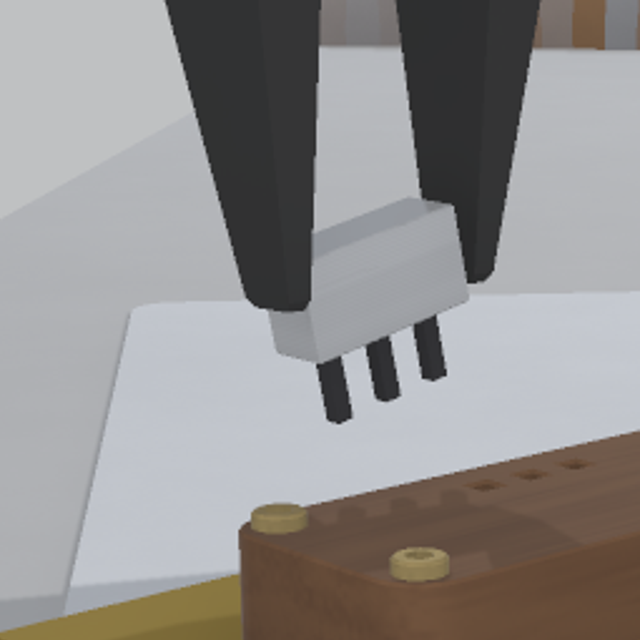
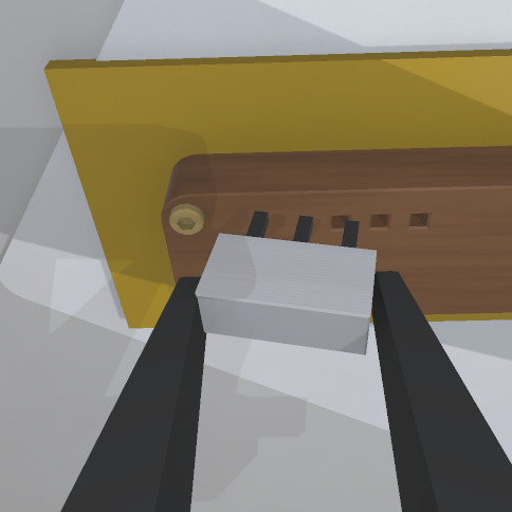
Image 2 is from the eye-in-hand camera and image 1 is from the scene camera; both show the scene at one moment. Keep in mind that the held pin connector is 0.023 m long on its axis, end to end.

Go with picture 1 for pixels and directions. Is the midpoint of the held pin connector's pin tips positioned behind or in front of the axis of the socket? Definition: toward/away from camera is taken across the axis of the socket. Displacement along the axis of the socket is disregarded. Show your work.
Picture 1: leading end at x=388, y=397, socket at x=531, y=474
Picture 2: leading end at x=306, y=221, socket at x=379, y=222
Let g be the gap along the axis, d the offset away from picture 1's camera, and s the offset to the right in picture 1
s ≈ -18.6 mm
In picture 1 it looks 10.2 mm out along the axis: 0.97 g + 0.25 d + 0.01 s = 10.2
In picture 2 it looks -12.3 mm across the axis (right is positive): 0.81 d + 0.58 s = -12.3
Solving: g = 11.2 mm, d = -1.9 mm
Final answer: In front

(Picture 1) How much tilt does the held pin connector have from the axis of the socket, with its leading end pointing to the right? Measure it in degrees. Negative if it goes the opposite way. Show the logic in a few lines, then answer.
Leading end at x=388, y=397
20 mm back along its center line: x=360, y=253
If it were straight, that would be at x=385, y=246
The difference has a component of 23.7 px to the left
At about 7.89 px/mm, that's 23.7 / 7.89 = 3.0 mm
Its tail end leans asin(3.0 / 20) = 9° that way, so its leading end points to the right
Final answer: 9

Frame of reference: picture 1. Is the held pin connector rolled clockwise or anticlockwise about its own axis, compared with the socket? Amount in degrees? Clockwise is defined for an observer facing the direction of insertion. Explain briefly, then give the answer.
Across its leading end, its midline runs from x=333, y=422 to x=441, y=373
Matched to the socket, that would run from x=332, y=422 to x=441, y=373
So it's rolled about 0°
Final answer: 0°

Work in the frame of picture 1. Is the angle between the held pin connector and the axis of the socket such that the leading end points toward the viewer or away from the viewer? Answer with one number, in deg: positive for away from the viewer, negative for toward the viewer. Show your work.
If it were straight, the held pin connector would be seen about 77° from end-on
It's seen about 70° from end-on
Its tail end leans 77 - 70 = 7° toward the viewer, so its leading end points away from the viewer
Final answer: 7

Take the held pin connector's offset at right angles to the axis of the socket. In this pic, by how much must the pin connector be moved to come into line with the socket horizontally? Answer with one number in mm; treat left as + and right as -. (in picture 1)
-18.6 mm

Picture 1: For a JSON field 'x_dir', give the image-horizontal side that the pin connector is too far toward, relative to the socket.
left
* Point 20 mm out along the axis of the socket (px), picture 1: x=530, y=327
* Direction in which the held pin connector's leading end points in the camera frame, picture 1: [0.12, 0.92, 0.37]
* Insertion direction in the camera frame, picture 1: [-0.01, 0.97, 0.23]
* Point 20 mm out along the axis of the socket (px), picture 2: x=396, y=296
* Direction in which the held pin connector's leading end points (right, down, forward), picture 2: [0.19, -0.66, 0.73]
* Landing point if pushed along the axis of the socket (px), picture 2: x=303, y=183
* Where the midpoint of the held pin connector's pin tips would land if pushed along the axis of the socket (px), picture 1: x=389, y=480

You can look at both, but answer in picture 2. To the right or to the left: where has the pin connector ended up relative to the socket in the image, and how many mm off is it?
To the left, 13.5 mm

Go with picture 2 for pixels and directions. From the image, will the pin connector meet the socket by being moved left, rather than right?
No
